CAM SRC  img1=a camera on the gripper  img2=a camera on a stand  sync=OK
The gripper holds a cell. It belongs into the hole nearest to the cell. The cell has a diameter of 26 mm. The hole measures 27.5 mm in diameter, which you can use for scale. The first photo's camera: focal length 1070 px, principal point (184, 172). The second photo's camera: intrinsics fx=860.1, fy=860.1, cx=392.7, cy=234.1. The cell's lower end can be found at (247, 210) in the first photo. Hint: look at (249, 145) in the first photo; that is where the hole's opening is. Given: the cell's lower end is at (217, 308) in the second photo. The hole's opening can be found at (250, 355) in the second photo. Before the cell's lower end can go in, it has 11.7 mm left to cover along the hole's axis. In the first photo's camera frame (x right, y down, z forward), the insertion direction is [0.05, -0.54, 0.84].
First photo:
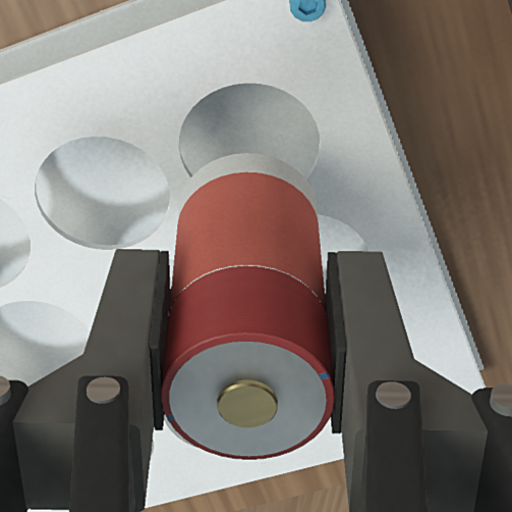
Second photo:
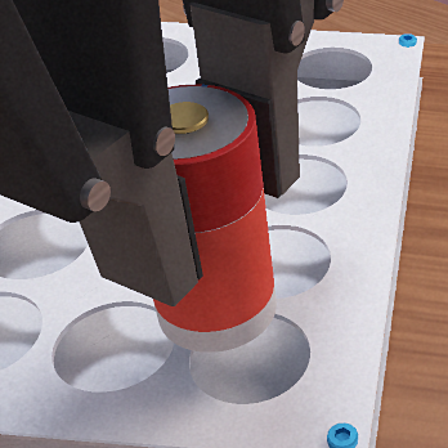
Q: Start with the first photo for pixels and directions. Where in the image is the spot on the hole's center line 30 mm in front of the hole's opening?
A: (248, 236)
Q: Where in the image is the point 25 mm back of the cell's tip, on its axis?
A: (247, 294)
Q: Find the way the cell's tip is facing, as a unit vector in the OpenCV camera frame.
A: [0.05, -0.54, 0.84]
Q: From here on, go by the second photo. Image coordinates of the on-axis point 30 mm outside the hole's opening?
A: (235, 259)
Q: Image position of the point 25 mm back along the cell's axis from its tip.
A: (202, 223)
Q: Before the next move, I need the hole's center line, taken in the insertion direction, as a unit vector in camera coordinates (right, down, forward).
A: [-0.01, 0.75, 0.66]
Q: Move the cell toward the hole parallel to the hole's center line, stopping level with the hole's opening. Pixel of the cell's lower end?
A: (224, 343)
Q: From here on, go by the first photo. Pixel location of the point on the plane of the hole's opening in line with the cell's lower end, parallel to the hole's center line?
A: (248, 177)
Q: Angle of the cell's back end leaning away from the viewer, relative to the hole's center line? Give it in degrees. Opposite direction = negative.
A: 0
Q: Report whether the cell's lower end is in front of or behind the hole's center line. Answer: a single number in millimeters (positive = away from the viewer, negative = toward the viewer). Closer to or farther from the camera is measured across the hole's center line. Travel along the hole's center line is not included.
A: 7.3
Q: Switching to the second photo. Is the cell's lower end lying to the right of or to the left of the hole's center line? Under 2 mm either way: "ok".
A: Left
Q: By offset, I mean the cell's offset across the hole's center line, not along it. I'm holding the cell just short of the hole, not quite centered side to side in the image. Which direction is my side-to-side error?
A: Leftward.
